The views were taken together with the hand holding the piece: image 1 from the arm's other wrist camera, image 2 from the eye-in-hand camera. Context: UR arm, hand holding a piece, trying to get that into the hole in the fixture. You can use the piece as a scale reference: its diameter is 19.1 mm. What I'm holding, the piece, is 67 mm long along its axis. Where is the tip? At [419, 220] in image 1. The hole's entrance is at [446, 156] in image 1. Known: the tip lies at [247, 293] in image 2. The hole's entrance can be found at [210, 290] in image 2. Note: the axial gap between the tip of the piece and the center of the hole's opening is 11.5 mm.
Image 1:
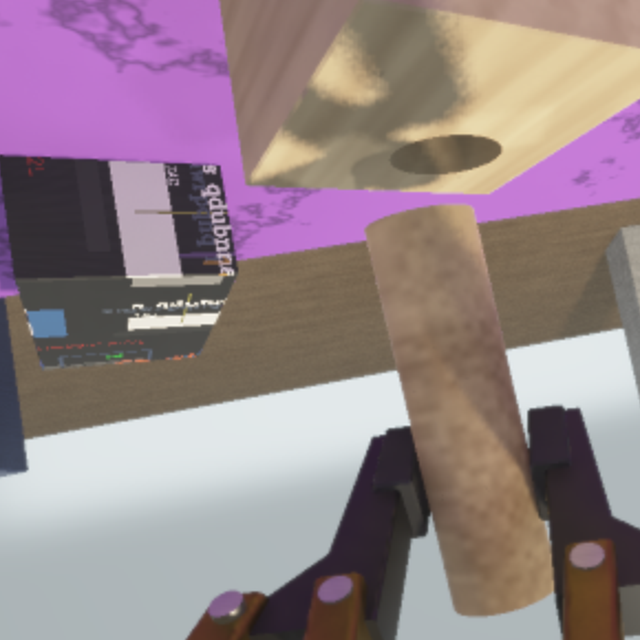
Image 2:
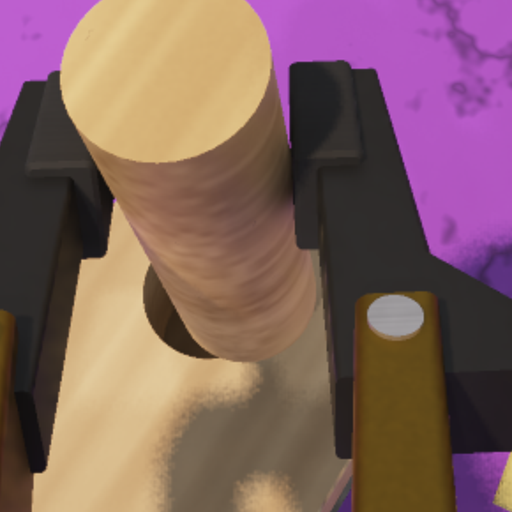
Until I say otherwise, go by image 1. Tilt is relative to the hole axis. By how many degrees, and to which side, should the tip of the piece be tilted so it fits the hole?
5° to the right

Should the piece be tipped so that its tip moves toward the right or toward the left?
Its tip should move toward the right.

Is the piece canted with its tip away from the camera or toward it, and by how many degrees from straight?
Tip toward the camera, 2°

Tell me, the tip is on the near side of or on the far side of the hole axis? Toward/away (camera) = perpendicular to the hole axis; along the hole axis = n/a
near side

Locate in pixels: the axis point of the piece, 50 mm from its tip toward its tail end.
[484, 499]

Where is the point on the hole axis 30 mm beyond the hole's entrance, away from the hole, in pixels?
[470, 323]

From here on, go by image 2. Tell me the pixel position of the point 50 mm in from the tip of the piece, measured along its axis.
[194, 144]

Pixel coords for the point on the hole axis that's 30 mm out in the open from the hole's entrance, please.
[196, 229]

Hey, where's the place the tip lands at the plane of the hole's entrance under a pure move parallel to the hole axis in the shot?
[249, 313]

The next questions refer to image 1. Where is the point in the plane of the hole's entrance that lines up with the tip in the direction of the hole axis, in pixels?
[410, 154]

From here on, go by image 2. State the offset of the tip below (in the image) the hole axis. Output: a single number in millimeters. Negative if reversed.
3.3

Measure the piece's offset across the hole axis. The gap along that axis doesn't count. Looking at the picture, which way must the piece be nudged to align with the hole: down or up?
Up

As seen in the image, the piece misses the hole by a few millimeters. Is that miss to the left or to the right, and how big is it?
To the right, 6.0 mm

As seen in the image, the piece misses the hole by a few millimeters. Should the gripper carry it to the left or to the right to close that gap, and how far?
To the left, 6.0 mm
